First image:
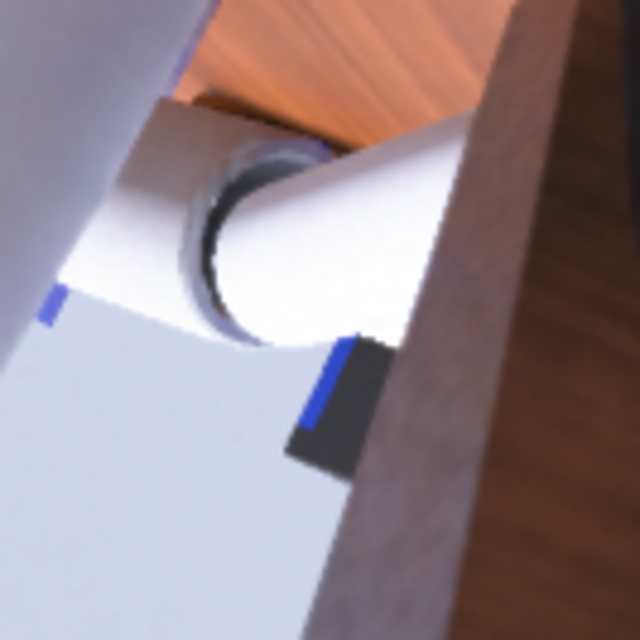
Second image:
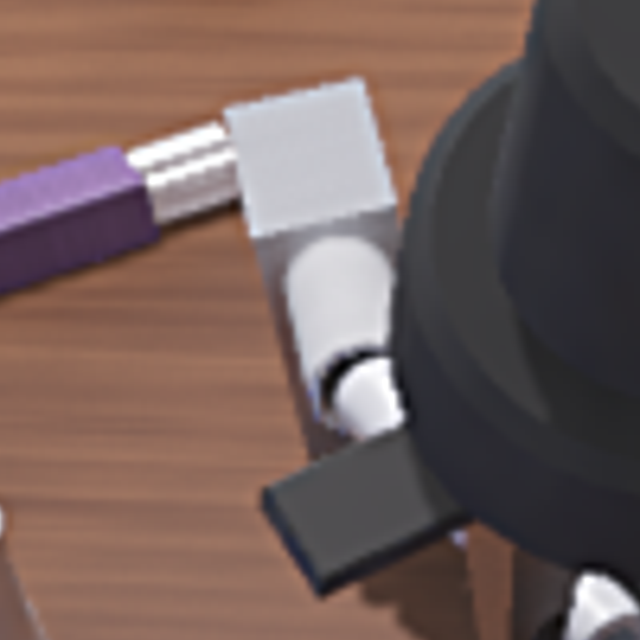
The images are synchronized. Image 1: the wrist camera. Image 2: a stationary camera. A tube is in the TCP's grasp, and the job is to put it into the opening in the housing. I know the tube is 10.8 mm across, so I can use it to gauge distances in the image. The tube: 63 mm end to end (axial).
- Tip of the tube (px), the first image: [293, 263]
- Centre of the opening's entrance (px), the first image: [276, 242]
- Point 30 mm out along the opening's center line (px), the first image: [589, 343]
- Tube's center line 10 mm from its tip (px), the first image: [360, 242]
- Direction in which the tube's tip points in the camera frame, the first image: [-0.60, 0.21, 0.77]
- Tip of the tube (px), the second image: [371, 393]
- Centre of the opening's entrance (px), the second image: [365, 389]
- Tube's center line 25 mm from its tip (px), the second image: [466, 491]
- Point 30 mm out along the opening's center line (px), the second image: [391, 498]
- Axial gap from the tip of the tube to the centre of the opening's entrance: 3 mm
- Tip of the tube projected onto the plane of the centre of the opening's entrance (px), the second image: [368, 381]
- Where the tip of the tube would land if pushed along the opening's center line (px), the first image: [262, 253]
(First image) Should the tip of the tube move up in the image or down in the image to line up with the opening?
Up
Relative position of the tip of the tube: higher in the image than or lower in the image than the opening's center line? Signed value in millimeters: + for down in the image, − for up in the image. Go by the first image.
+1
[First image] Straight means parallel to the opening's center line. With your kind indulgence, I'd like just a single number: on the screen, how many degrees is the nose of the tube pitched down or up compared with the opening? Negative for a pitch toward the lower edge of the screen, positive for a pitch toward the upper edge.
-14°
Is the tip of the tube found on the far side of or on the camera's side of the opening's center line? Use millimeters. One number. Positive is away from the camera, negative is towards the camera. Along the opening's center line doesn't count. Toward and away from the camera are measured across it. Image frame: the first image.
-1
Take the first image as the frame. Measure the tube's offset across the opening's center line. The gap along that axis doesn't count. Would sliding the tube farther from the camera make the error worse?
No
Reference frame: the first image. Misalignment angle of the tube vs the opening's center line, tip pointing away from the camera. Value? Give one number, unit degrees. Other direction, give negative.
+19
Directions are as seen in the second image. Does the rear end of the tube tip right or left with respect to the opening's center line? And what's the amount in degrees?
20° right
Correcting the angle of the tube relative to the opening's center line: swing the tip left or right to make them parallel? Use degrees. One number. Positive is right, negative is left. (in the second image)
+20
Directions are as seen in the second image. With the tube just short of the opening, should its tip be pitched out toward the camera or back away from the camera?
Back away from the camera
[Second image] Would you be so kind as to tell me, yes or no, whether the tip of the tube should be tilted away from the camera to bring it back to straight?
Yes
